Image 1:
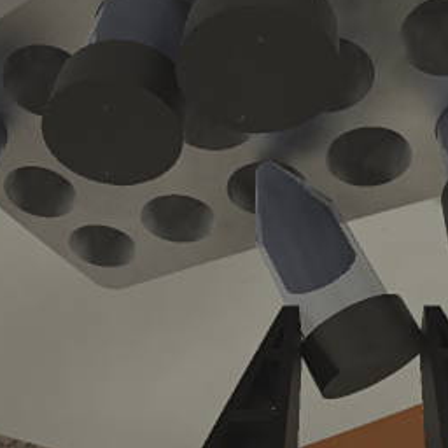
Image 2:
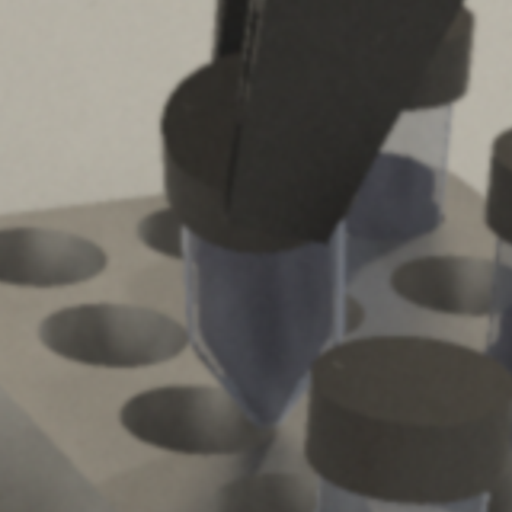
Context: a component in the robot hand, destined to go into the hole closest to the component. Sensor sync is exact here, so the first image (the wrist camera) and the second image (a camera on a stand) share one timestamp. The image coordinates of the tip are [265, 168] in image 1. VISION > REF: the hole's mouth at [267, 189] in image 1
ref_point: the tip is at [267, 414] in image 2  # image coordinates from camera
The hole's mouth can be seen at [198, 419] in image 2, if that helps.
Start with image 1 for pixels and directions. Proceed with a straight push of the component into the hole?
Not yet. Swing the component's rear end 25° left and 4° to the near side, pivoting on its tip. Move the component 1.0 mm right and 11.0 mm to the far side. Then guide it straight in.
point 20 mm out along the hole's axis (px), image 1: [265, 242]
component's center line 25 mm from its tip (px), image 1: [300, 234]
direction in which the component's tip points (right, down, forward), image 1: [-0.46, -0.82, 0.36]
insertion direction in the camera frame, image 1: [-0.06, -0.85, 0.52]
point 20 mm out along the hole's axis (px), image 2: [206, 305]
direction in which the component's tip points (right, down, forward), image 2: [0.05, 0.64, 0.77]
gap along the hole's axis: 1.4 mm
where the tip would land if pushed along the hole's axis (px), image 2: [267, 422]
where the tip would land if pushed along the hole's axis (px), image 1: [265, 164]
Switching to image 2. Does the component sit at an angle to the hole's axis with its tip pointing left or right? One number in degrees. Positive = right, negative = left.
4
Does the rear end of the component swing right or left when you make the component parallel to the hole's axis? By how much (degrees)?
right, 4°
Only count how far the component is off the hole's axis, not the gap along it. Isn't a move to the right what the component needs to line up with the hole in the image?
No
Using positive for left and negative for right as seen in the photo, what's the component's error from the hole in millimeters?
-11.0 mm
